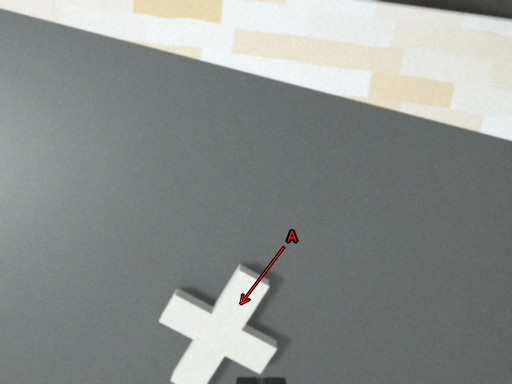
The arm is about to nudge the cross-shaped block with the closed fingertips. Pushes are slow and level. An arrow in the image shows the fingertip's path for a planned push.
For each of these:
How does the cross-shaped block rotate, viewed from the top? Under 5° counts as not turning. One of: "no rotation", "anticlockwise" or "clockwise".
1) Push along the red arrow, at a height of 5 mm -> no rotation
